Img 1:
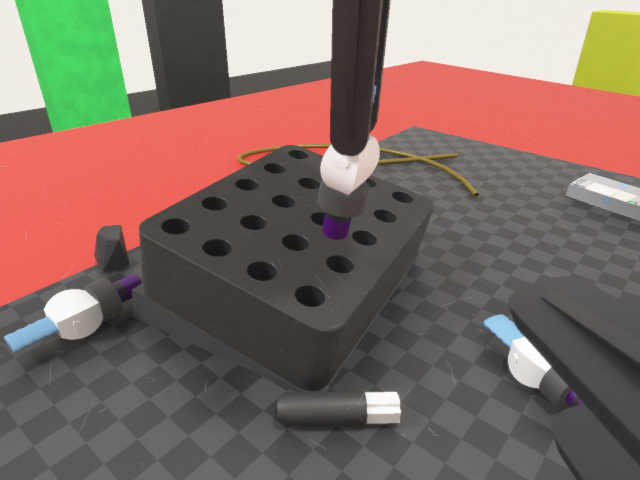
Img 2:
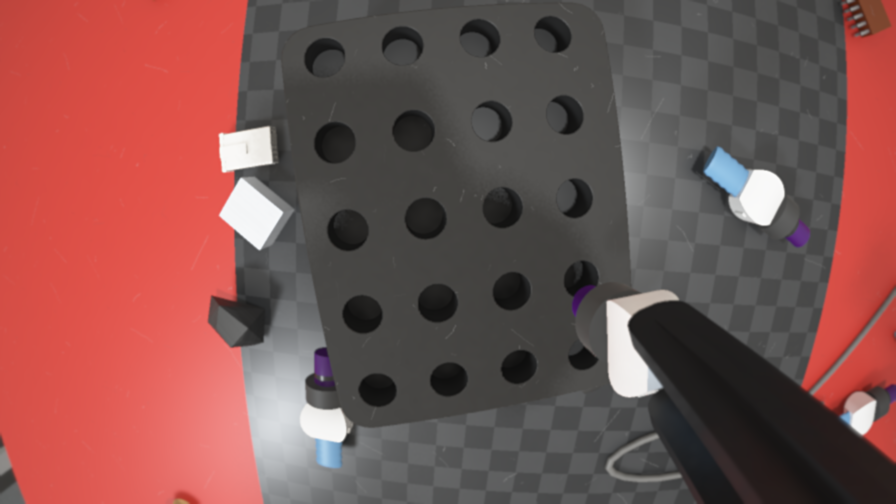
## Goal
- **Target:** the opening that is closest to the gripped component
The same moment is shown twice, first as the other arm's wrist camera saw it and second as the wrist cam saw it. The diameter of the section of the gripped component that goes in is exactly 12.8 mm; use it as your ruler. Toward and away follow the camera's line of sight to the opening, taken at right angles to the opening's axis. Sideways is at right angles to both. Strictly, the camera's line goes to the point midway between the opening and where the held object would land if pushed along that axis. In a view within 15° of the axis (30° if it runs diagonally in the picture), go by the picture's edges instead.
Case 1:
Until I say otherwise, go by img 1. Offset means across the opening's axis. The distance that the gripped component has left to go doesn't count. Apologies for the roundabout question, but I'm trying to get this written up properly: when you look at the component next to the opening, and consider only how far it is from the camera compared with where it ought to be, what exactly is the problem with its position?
It's too close to the camera
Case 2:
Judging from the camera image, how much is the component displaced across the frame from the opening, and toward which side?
6.2 mm toward the left
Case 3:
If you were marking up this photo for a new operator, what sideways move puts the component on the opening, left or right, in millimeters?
Right, 6.2 mm
